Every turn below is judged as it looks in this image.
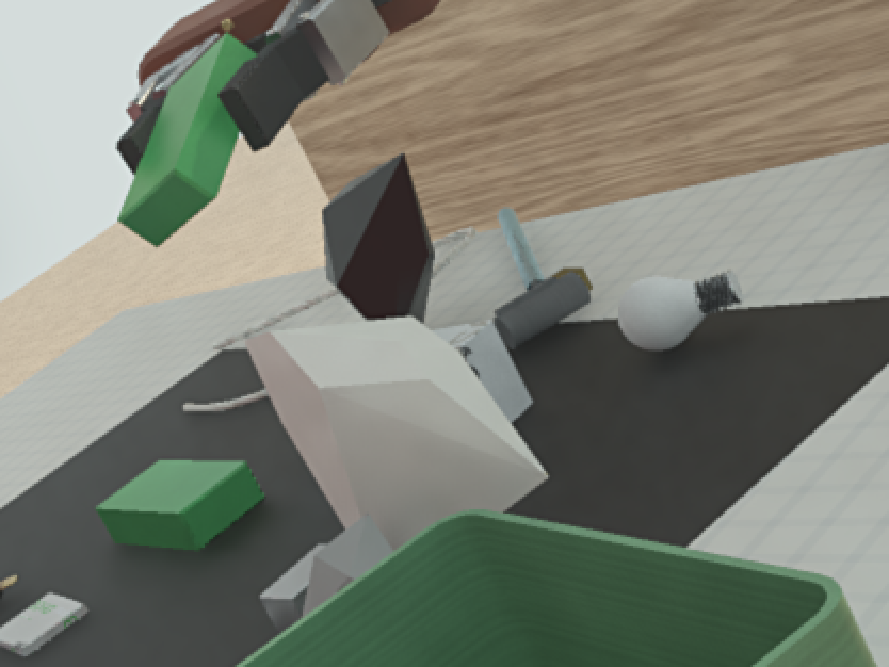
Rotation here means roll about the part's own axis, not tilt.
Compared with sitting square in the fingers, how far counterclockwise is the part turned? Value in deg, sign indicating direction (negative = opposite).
+16
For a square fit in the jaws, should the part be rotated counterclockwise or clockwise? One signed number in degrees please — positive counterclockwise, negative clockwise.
-16
